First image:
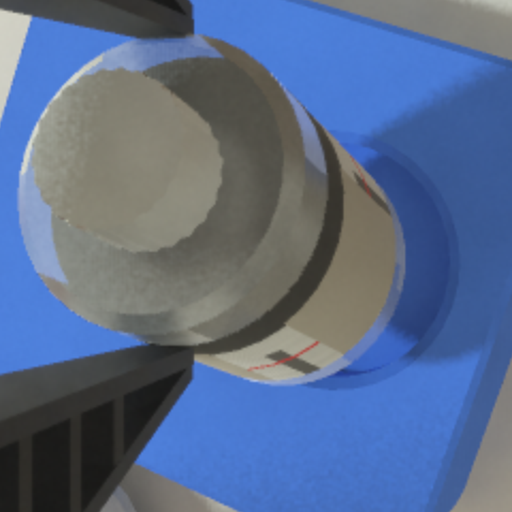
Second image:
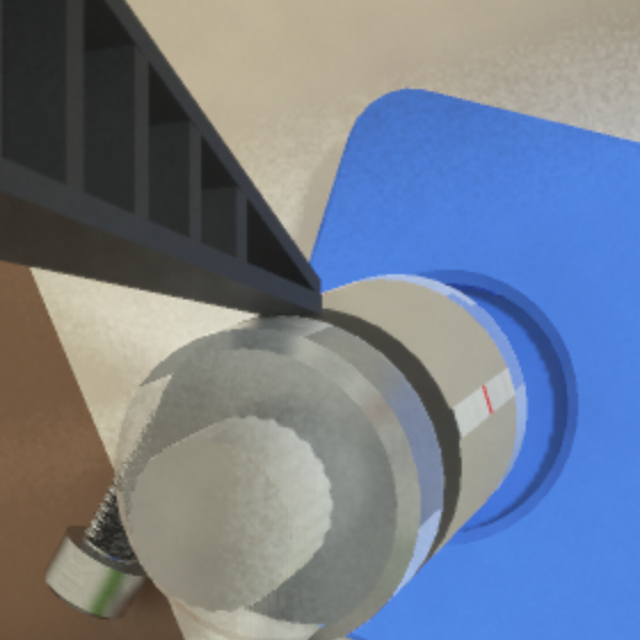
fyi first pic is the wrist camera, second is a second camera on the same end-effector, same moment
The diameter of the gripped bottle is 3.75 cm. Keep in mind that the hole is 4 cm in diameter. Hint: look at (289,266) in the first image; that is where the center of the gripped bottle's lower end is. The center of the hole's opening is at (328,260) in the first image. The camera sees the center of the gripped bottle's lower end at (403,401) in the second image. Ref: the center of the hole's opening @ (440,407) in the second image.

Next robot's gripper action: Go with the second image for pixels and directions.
Swing the gripped bottle's rear end 14° toward the top of the picture and 3° further from the camera, pivoting on its leading end. Then guide it straight in.
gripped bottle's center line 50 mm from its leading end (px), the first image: (165,186)
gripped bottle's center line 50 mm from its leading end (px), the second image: (272,485)
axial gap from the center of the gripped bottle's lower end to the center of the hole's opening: 2.03 cm
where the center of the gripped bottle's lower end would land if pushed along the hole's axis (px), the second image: (443,407)
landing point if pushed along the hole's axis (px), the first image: (325,259)
